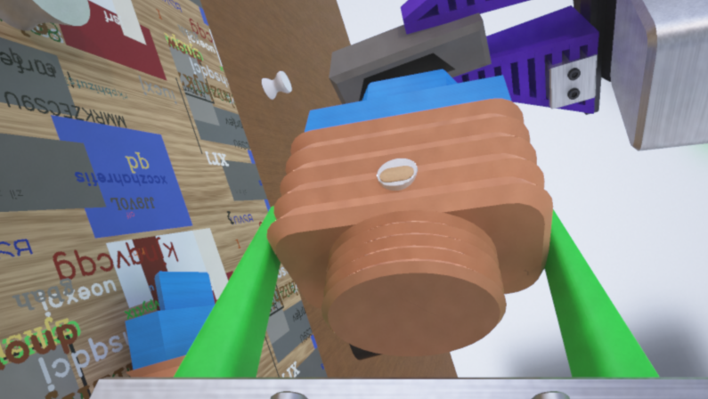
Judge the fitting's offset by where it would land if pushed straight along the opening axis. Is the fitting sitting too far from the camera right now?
No
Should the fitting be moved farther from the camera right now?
Yes
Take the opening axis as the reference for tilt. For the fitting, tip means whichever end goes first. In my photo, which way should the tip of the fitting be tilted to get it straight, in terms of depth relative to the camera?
Away from the camera
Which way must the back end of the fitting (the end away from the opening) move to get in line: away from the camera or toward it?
Toward it
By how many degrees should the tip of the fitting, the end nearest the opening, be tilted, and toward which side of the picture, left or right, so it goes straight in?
3.8° to the left
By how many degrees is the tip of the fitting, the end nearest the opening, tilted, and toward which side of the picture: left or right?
3.8° to the right
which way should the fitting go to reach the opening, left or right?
left
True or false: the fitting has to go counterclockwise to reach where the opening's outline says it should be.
True.
